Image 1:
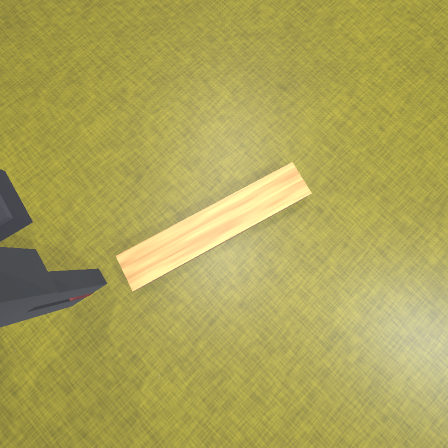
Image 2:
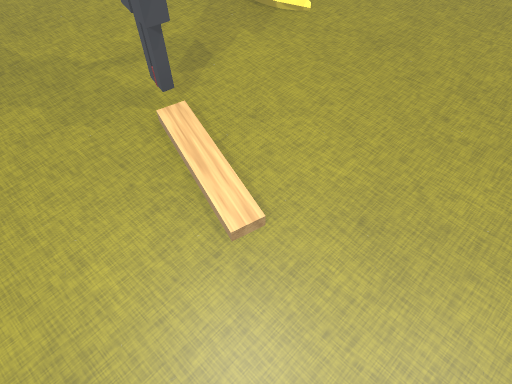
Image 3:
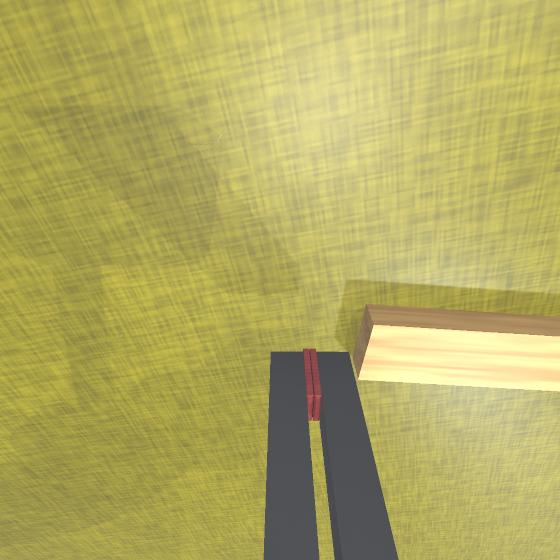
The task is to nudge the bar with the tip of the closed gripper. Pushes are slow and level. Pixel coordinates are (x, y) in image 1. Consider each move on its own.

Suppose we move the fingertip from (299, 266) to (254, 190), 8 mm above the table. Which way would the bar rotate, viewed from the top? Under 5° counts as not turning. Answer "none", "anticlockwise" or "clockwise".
anticlockwise

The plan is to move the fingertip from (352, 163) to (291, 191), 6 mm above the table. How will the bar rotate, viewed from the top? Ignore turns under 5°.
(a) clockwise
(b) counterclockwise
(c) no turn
c

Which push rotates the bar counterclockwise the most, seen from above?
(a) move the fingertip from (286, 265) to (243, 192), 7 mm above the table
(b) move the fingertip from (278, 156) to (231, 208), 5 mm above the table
(a)

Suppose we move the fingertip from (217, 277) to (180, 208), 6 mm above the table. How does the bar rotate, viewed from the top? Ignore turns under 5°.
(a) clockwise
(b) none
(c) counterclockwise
a

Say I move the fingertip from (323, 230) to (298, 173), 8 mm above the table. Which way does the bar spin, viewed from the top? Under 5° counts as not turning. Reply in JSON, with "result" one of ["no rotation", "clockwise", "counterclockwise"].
{"result": "counterclockwise"}

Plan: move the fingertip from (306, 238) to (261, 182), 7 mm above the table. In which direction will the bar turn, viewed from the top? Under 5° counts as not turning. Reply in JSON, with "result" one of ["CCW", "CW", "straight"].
{"result": "CCW"}
